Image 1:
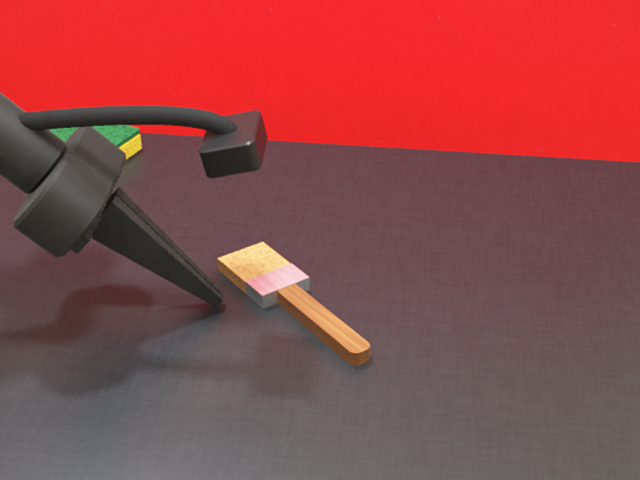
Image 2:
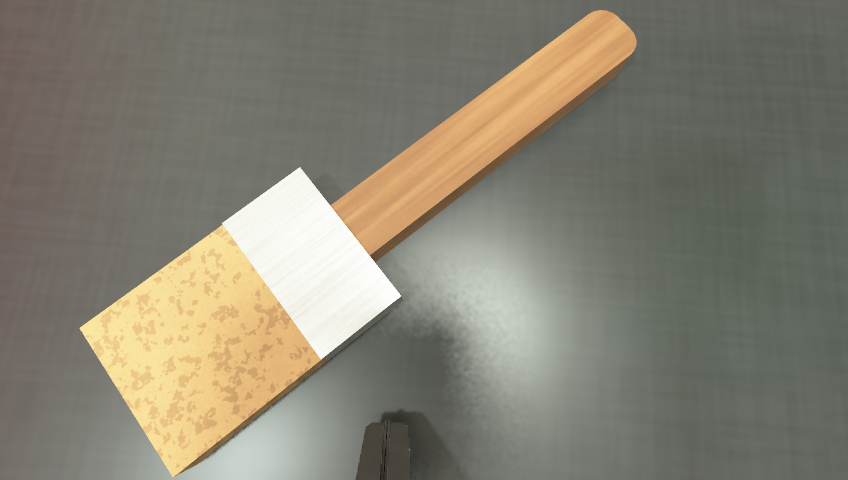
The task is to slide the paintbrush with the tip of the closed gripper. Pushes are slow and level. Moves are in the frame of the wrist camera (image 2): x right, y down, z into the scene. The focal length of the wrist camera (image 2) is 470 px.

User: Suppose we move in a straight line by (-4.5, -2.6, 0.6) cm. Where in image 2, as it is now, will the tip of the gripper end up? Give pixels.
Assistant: (227, 327)

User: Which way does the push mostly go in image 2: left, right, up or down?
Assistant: left

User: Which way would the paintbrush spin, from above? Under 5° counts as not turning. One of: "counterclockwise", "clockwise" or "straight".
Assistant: clockwise
